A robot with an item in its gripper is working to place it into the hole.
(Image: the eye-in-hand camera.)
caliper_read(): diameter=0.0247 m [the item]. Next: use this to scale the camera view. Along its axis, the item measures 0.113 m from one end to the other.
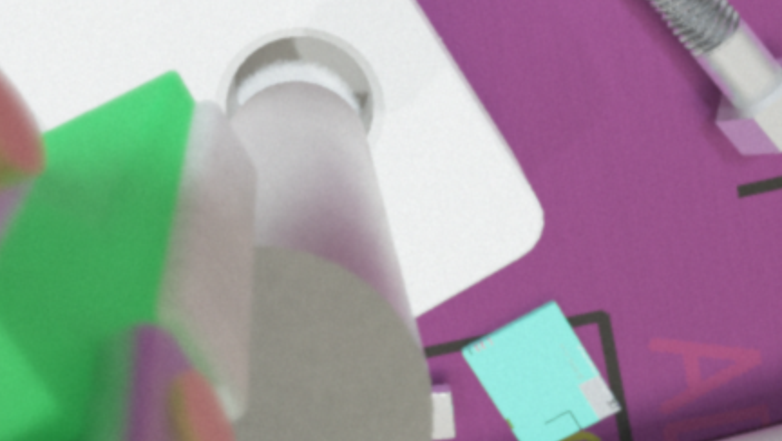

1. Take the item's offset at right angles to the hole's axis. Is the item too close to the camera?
No.

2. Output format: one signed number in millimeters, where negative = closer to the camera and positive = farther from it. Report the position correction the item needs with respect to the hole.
-1.2

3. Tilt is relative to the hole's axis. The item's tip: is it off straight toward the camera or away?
Away, by 8°.
